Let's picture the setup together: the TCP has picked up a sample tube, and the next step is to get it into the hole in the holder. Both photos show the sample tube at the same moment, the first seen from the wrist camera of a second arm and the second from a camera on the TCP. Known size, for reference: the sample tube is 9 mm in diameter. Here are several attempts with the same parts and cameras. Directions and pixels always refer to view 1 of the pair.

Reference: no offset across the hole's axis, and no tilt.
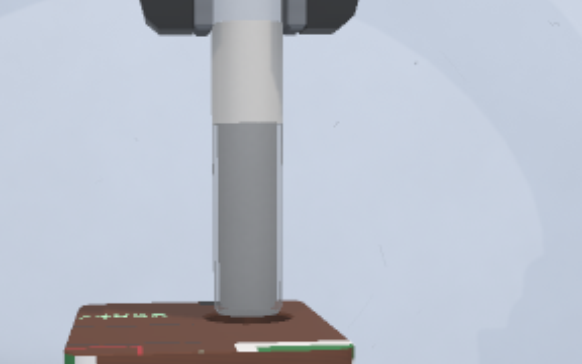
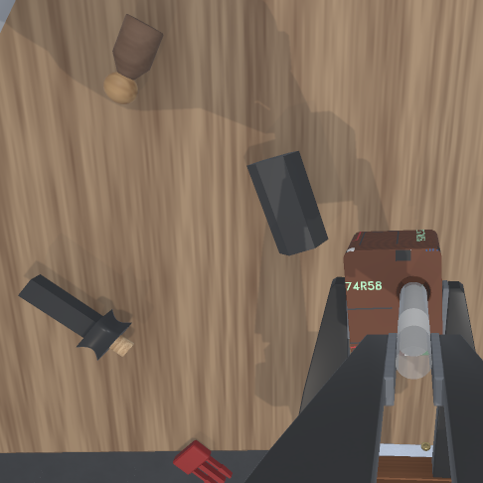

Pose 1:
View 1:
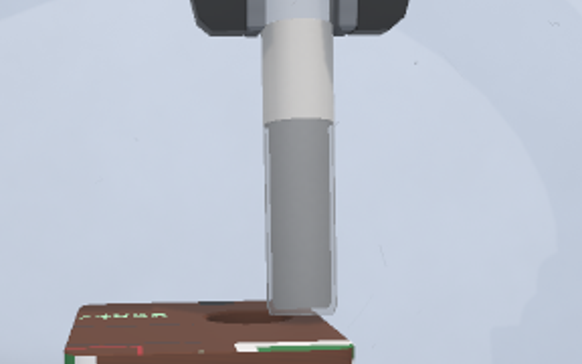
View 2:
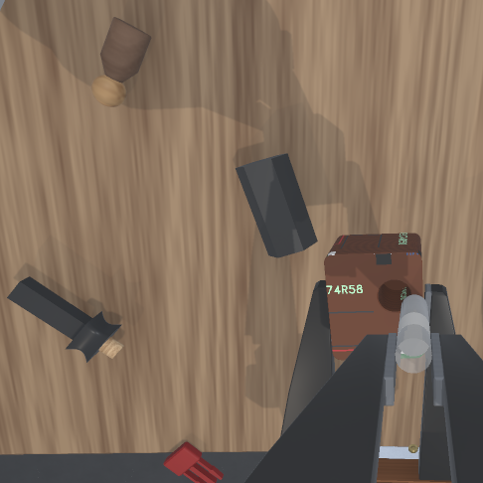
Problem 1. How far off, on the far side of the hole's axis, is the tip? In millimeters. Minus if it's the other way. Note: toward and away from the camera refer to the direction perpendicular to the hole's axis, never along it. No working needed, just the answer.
-2.7
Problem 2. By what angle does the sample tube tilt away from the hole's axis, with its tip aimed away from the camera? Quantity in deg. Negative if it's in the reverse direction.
-8
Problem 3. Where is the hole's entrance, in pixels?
(248, 316)

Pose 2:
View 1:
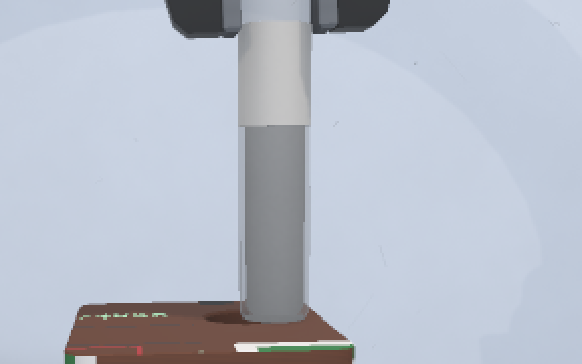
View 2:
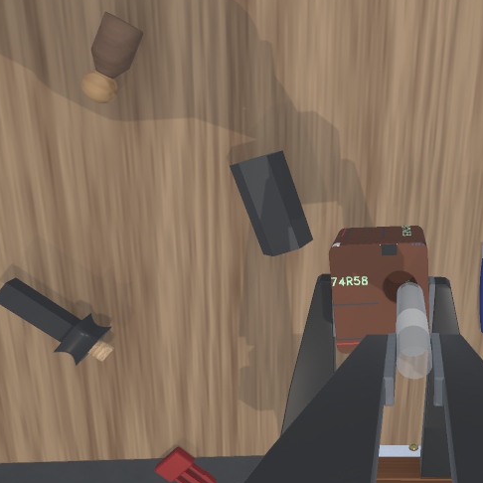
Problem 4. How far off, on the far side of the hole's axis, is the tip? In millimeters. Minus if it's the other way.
-1.8
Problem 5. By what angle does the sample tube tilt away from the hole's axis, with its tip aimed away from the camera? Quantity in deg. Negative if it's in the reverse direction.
1
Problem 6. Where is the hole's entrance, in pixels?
(248, 316)

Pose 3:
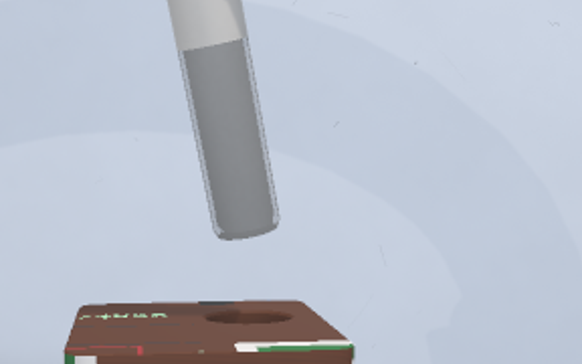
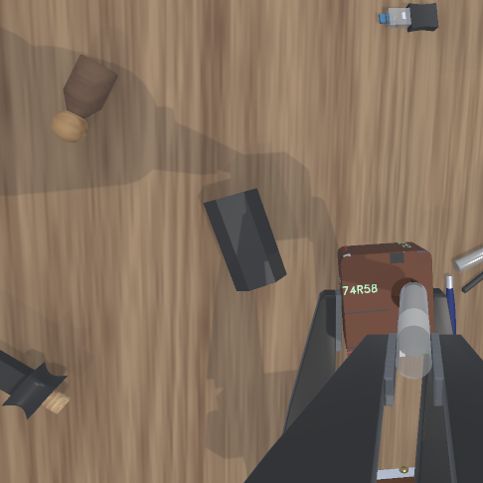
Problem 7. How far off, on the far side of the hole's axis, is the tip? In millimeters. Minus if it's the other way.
2.5
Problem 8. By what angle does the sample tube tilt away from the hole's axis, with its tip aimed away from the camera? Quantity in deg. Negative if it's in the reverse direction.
9
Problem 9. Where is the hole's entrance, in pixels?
(248, 316)

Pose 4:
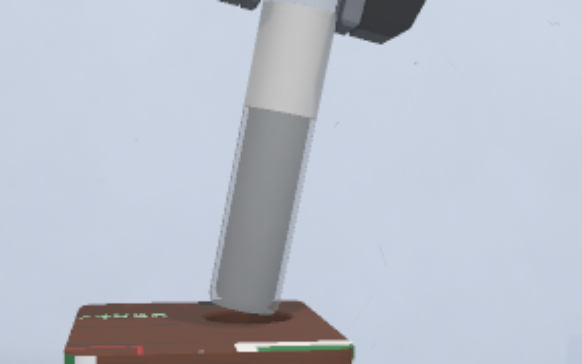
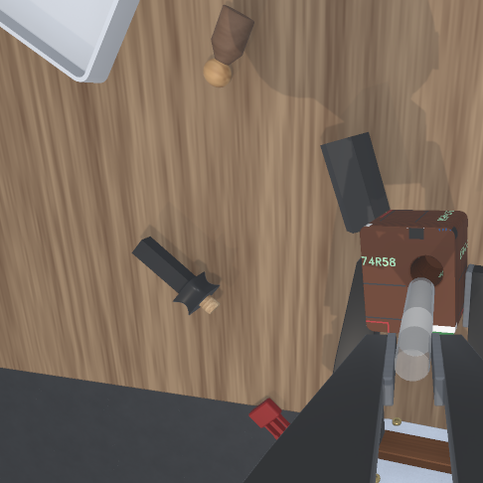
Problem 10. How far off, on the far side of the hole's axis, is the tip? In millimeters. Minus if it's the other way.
-5.3
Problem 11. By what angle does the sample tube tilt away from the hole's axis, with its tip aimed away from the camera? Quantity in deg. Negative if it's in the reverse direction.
1
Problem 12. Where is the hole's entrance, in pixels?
(248, 316)
